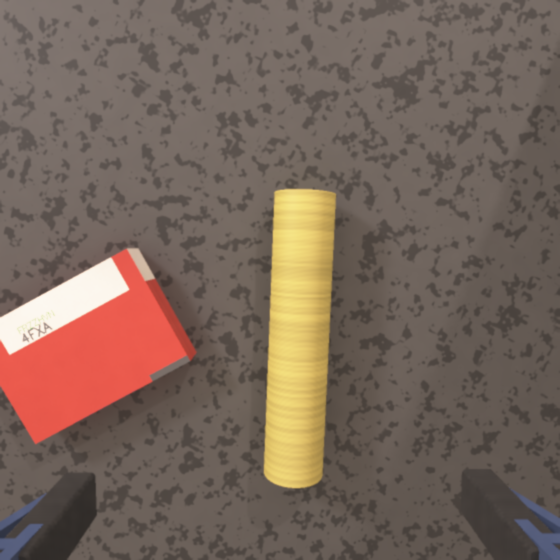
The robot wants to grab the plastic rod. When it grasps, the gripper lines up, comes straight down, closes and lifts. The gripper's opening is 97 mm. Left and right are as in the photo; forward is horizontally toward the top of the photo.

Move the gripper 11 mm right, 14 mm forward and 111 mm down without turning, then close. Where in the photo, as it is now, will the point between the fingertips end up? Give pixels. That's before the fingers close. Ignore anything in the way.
(300, 346)

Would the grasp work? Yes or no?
No

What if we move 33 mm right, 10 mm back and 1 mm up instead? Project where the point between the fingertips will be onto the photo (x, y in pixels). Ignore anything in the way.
(401, 532)

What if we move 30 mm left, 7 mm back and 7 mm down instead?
(174, 502)

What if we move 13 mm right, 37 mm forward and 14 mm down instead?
(323, 345)

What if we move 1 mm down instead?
(279, 490)

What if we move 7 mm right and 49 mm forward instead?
(305, 310)
